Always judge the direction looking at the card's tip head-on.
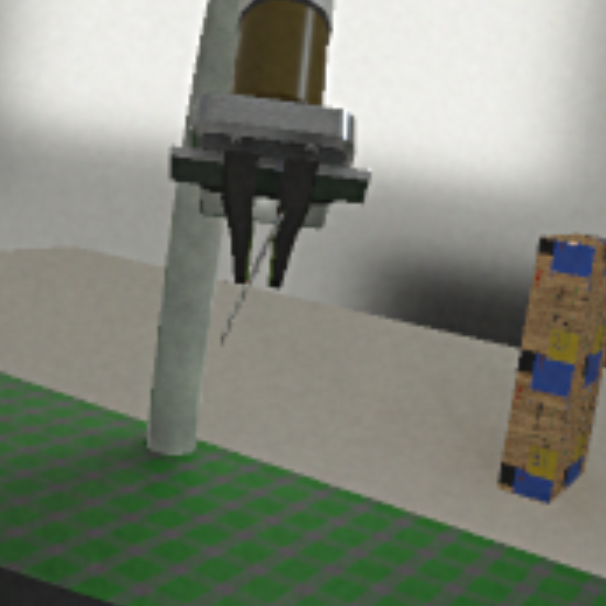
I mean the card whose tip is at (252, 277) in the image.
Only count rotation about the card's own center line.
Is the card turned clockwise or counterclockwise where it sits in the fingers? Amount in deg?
19° clockwise

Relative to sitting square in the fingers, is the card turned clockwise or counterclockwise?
clockwise
